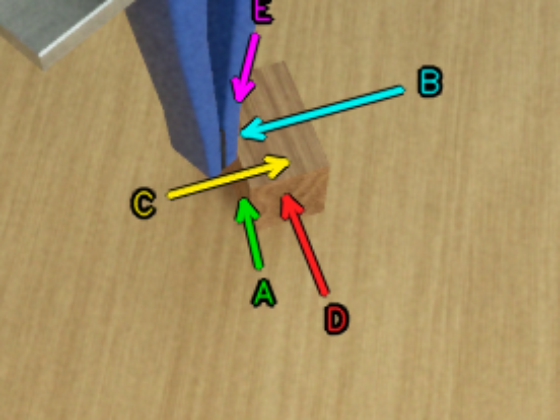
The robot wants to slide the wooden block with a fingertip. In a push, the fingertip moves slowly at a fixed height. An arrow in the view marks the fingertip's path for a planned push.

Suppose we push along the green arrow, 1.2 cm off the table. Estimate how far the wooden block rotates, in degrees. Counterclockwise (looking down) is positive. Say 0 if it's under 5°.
-17

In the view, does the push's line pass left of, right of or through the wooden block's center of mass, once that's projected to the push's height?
Left of it

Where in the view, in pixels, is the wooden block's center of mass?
(267, 147)

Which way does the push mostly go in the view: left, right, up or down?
up

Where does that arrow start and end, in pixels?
From (258, 266) to (243, 201)
